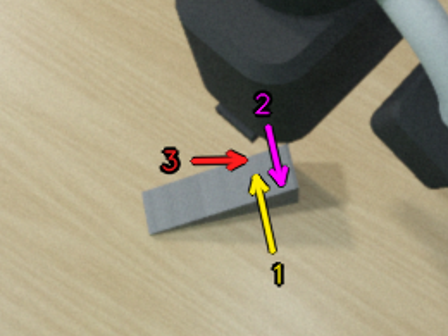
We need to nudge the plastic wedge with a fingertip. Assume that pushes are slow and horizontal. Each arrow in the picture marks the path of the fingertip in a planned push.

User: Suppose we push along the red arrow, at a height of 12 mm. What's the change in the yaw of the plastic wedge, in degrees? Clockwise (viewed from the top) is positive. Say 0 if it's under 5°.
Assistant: 0
